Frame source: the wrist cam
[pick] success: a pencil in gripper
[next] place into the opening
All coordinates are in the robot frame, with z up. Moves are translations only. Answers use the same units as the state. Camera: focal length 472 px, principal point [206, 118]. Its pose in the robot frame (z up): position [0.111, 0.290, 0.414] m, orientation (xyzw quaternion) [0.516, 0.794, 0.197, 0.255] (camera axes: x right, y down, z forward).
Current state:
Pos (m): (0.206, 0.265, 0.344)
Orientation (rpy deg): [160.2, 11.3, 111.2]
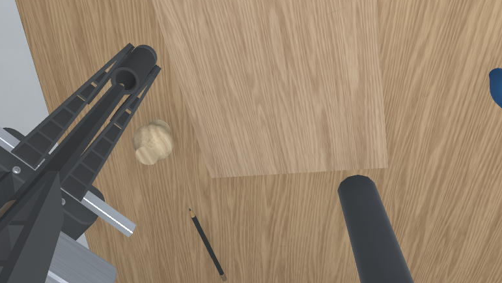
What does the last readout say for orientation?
[160.2, 11.3, 111.2]
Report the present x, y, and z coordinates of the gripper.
(0.206, 0.265, 0.344)
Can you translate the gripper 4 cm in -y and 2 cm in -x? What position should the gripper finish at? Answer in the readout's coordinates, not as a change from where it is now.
(0.186, 0.225, 0.344)
